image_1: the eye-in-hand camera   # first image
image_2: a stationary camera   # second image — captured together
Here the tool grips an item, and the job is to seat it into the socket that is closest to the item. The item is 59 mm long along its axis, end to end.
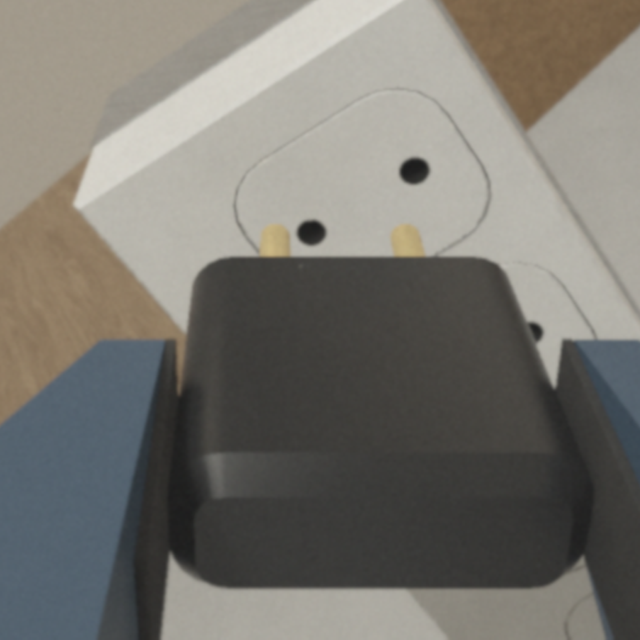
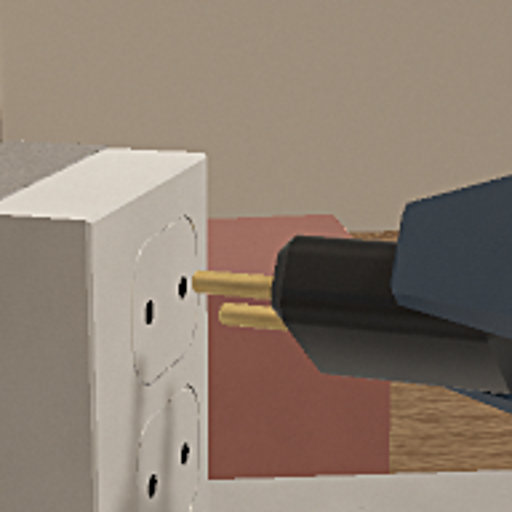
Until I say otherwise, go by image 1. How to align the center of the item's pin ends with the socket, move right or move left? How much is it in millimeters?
4.1 mm right
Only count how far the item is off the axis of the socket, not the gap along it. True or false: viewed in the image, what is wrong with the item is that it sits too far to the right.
False
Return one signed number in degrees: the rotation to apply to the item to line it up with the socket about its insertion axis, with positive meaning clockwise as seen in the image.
-35
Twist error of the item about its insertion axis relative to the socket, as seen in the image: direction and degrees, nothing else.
clockwise 35°
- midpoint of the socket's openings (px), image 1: [362, 202]
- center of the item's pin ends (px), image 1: [339, 235]
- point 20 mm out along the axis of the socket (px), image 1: [375, 269]
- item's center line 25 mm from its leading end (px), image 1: [353, 334]
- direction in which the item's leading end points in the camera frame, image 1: [0.00, -0.40, 0.92]
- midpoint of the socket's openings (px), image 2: [166, 299]
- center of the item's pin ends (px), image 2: [208, 297]
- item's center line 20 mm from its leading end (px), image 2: [308, 306]
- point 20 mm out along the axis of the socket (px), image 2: [263, 308]
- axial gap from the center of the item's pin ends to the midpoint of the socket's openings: 10.1 mm
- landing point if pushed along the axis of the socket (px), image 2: [160, 293]
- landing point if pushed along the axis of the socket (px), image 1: [335, 203]
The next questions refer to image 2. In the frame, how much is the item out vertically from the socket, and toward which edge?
1.1 mm, toward the top edge
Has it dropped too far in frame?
No
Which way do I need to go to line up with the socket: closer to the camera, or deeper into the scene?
Deeper into the scene.
